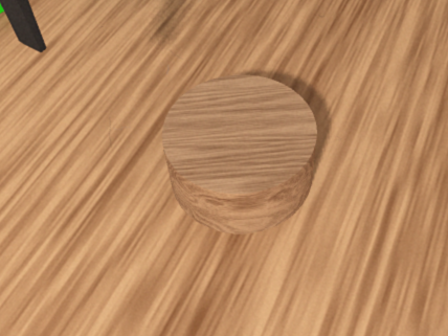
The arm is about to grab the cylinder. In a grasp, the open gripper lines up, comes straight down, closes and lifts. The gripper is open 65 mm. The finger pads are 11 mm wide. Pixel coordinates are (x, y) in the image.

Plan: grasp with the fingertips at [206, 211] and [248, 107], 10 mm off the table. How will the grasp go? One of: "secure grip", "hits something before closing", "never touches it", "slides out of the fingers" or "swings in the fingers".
hits something before closing
